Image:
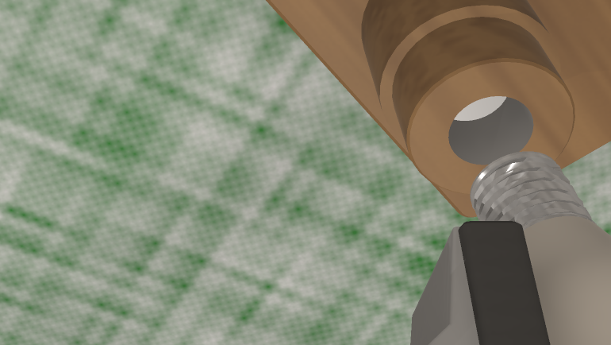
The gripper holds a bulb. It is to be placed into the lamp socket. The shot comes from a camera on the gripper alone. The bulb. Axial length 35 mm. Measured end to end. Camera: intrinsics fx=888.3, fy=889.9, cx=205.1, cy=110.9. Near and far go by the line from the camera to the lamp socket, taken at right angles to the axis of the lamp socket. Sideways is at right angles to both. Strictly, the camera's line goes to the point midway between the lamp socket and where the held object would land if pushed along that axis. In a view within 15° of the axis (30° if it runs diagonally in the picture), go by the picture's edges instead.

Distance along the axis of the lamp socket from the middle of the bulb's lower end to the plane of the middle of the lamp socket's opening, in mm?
20.8 mm
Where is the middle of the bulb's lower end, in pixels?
(514, 184)
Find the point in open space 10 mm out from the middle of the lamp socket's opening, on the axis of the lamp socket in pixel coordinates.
(509, 172)
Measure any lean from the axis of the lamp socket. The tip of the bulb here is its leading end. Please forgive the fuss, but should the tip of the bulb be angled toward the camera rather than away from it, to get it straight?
No
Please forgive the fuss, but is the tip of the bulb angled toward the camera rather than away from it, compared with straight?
Yes
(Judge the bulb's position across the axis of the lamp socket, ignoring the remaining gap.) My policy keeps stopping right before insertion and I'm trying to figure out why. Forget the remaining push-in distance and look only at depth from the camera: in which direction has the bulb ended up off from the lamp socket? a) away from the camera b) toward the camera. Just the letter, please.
b
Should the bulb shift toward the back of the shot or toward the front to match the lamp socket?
Toward the back
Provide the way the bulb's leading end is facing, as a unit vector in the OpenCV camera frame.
[-0.09, -0.60, 0.79]
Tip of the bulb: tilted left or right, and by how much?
Left by 2.8°
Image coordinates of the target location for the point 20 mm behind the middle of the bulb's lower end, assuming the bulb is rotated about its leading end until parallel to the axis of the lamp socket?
(567, 300)
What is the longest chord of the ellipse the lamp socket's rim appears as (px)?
87 px
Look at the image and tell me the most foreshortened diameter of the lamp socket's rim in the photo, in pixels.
65 px
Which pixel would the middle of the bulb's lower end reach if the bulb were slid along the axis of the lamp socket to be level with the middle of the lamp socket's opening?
(473, 95)
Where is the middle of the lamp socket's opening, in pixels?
(490, 131)
